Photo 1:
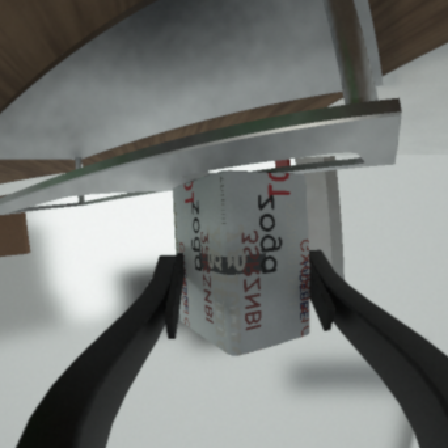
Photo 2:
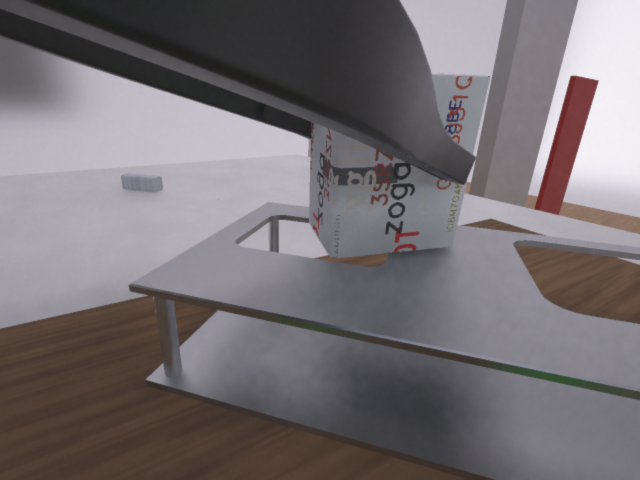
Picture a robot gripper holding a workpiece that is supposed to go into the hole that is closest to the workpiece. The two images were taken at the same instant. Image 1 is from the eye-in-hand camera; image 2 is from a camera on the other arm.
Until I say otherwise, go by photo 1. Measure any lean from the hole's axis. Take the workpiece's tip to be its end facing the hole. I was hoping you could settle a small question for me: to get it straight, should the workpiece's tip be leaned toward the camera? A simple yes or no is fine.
Yes
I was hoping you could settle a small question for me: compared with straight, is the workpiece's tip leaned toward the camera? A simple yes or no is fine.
No
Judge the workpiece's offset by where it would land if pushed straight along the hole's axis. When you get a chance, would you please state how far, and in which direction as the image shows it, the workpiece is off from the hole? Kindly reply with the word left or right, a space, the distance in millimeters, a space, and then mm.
left 16 mm
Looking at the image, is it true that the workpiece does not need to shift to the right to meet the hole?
No
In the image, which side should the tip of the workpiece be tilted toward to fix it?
Left
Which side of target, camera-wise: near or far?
Far.
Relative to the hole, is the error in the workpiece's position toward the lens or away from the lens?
Away from the lens
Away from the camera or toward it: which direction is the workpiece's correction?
Toward the camera.
